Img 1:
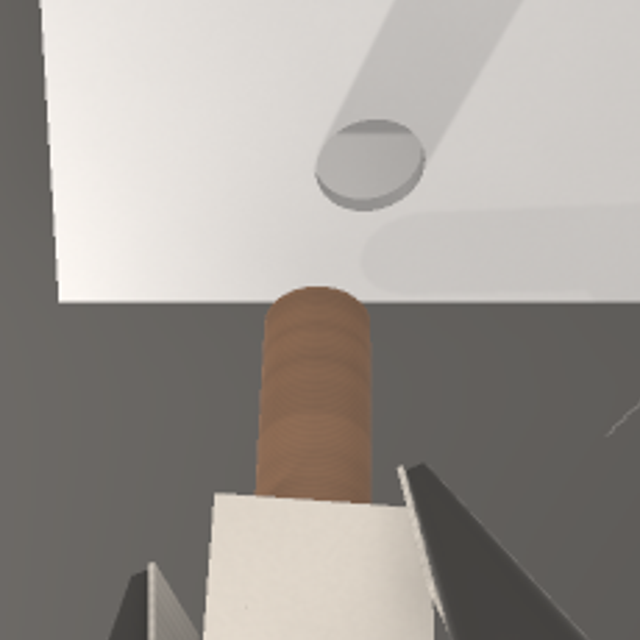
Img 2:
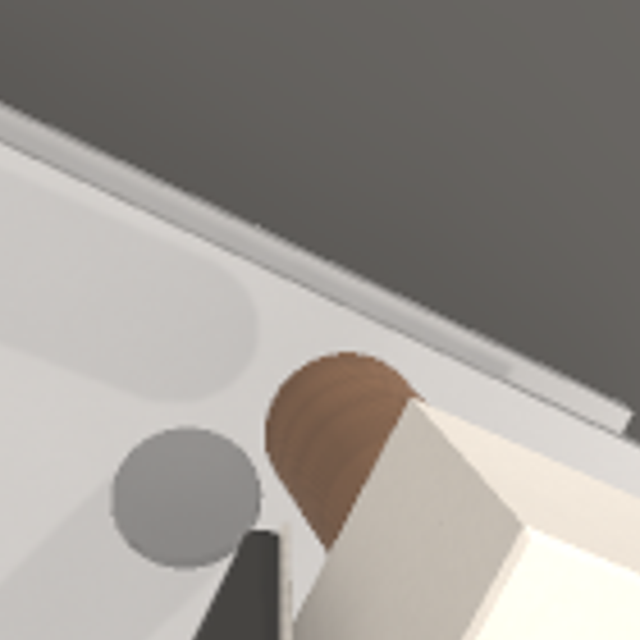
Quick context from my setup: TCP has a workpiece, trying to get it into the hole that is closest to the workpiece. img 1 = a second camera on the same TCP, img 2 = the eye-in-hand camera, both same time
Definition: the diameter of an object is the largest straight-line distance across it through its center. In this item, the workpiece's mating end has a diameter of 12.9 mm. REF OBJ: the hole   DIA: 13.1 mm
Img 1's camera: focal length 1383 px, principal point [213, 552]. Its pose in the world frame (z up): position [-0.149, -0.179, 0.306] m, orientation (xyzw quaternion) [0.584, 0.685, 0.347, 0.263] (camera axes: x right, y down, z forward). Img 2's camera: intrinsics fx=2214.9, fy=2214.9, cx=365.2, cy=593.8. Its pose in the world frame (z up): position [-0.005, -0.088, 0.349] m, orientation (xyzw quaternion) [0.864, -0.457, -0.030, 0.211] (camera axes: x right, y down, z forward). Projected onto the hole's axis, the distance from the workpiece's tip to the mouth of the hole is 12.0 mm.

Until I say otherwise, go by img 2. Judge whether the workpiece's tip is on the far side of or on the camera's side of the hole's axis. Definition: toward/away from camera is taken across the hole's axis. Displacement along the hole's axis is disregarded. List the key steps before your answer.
Img 2: tip at [342, 429], hole at [186, 499]
Img 1: tip at [317, 325], hole at [370, 166]
Let g be the gap along the axis, d the offset away from img 2's camera, and s the offset to the right in img 2
s ≈ 14.1 mm
In img 2 it looks -3.2 mm out along the axis: 0.36 g + 0.93 d - 0.1 s = -3.2
In img 1 it looks 16.9 mm out along the axis: 0.6 g - 0.72 d + 0.35 s = 16.9
Solving: g = 12.0 mm, d = -6.6 mm
So: Camera's side
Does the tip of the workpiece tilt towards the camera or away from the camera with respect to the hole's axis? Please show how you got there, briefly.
Tip at [342, 429]
30 mm back along its center line: [448, 568]
If it were straight, that would be at [399, 570]
The difference has a component of 13.3 px away from the camera
At about 13.25 px/mm, that's 13.3 / 13.25 = 1.0 mm
Its rear end leans asin(1.0 / 30) = 2° that way, so its tip points towards the camera
So: Towards
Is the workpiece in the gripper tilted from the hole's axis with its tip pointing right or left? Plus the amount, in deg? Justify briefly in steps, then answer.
Tip at [342, 429]
30 mm back along its center line: [448, 568]
If it were straight, that would be at [399, 570]
The difference has a component of 48.1 px right
At about 14.52 px/mm, that's 48.1 / 14.52 = 3.3 mm
Its rear end leans asin(3.3 / 30) = 6° that way, so its tip points left
So: Left, 6 deg
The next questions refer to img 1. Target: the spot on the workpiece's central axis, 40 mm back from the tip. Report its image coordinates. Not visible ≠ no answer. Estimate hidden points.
[310, 596]
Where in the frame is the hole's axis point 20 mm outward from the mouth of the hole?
[391, 276]
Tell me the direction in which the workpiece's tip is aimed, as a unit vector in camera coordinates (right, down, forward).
[0.06, -0.81, 0.58]
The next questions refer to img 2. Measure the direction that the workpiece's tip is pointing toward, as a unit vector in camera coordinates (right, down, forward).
[-0.25, -0.39, 0.89]
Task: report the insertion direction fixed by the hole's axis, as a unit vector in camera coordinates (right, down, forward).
[-0.14, -0.39, 0.91]
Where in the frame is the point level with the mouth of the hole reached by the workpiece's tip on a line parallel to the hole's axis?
[323, 384]
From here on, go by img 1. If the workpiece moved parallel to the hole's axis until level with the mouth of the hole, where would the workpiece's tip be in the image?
[308, 261]
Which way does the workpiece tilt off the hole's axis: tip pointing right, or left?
Right
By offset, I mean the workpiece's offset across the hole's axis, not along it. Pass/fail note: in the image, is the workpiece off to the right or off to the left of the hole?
Off to the left
